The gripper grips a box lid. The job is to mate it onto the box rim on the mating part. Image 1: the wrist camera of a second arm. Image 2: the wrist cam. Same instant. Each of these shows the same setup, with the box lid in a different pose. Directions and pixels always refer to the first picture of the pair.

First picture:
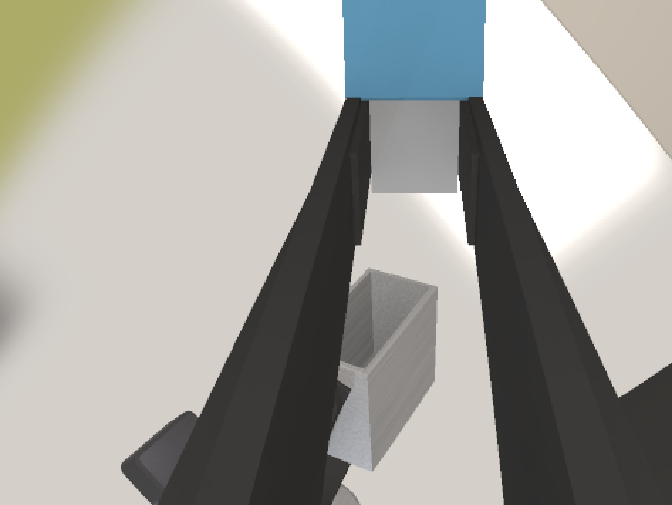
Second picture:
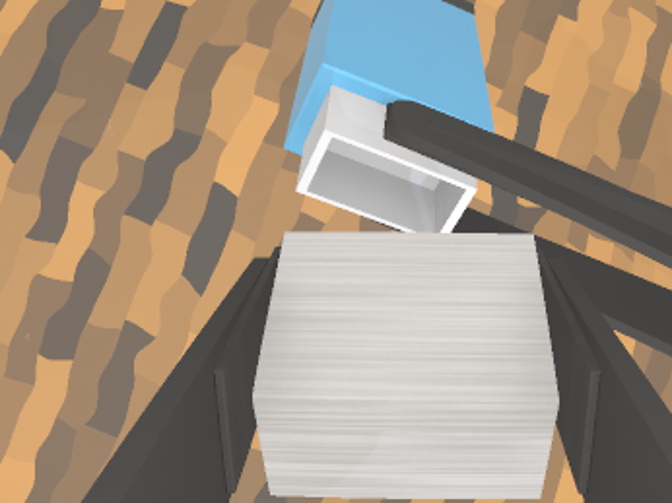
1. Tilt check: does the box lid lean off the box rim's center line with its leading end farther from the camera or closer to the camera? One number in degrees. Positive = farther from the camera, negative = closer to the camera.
-1

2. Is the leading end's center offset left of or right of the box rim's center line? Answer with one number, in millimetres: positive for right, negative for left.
-10.5

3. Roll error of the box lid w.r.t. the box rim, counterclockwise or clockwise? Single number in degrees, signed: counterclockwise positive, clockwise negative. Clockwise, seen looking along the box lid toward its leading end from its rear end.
25

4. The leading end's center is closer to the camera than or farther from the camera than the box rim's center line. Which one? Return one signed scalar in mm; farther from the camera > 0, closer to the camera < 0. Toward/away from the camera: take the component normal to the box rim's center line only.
0.6
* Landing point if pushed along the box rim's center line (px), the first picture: (362,158)

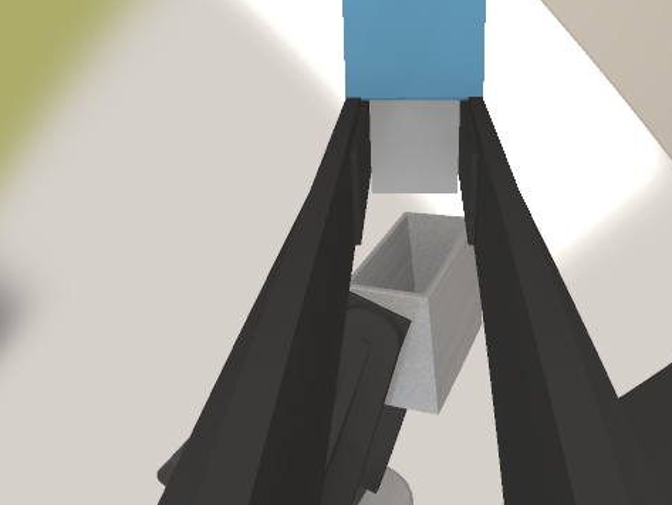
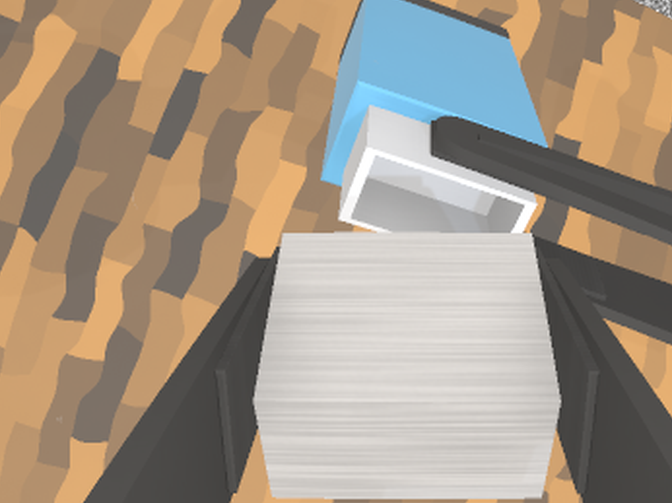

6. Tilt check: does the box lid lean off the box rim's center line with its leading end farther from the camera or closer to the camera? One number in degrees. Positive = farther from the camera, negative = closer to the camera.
1

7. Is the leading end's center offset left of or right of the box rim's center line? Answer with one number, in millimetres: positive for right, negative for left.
0.0

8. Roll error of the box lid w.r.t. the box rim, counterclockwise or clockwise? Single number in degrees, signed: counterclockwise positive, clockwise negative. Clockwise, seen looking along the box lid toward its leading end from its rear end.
21

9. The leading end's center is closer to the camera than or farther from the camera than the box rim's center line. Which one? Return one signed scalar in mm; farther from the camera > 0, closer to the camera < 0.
5.9
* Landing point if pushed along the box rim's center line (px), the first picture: (414,147)

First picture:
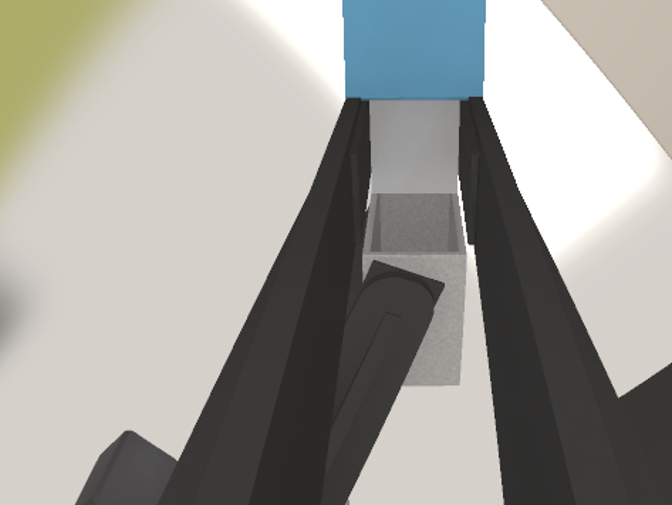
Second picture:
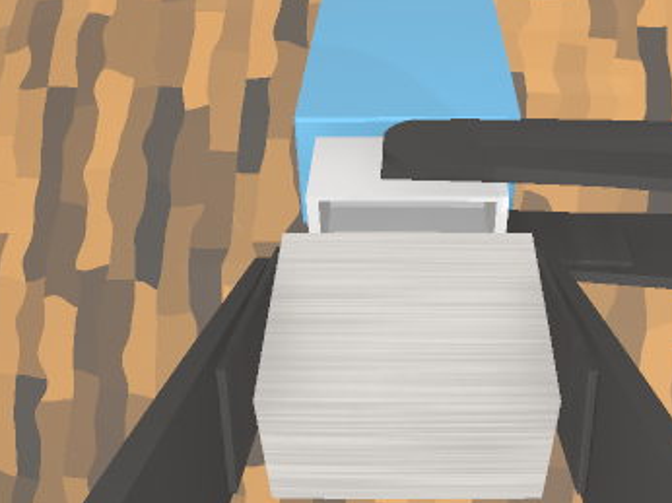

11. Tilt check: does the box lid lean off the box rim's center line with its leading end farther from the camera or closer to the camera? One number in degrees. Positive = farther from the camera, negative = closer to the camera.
0

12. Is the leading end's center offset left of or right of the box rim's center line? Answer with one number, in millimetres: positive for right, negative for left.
0.0

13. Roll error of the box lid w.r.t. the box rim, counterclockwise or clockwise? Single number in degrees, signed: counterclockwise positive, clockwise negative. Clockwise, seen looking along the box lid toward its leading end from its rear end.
0

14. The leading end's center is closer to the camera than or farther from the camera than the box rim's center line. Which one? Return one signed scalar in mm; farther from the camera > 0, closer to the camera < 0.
0.0
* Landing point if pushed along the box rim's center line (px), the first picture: (414,158)
